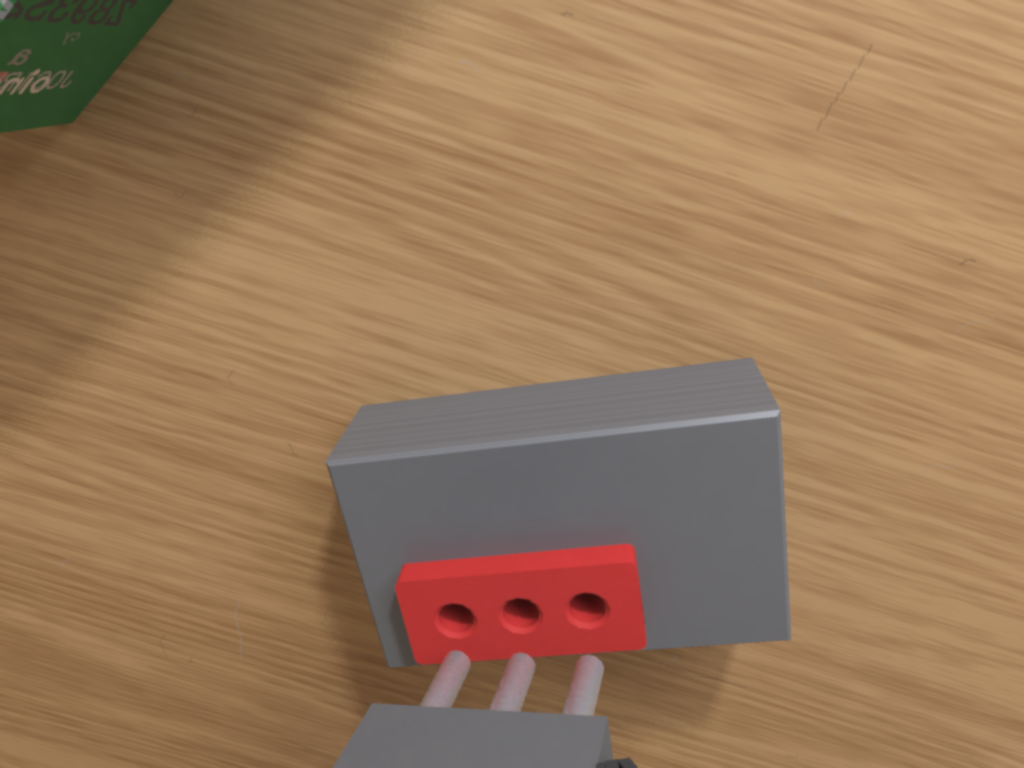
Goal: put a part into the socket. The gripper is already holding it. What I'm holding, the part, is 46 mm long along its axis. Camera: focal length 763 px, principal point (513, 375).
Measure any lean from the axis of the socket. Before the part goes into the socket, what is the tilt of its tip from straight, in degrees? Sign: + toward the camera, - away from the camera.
-4°
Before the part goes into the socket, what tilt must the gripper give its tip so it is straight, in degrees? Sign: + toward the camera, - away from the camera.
+4°
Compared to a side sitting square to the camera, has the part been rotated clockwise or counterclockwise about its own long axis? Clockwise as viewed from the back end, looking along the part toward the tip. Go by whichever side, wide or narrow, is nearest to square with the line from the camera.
counterclockwise
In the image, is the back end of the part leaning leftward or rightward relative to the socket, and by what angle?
Leftward, 10°
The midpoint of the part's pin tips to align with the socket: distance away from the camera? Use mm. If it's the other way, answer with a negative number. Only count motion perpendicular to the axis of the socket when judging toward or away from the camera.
-5.1
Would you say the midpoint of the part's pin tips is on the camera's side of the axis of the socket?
no
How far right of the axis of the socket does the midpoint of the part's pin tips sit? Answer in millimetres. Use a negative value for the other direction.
1.3
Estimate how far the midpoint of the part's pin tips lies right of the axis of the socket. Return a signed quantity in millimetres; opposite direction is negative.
1.3
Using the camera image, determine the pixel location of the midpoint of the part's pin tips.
(522, 664)
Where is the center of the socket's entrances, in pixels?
(520, 615)
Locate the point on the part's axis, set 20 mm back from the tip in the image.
(489, 750)
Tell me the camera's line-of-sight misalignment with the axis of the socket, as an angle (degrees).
41 deg
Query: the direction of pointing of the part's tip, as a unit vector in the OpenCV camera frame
[0.26, -0.30, 0.92]
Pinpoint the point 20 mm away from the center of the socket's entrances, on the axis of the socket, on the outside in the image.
(509, 703)
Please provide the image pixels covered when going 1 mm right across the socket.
5.6
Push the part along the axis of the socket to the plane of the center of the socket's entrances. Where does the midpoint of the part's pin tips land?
(525, 639)
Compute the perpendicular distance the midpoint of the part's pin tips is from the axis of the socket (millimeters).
5.3 mm
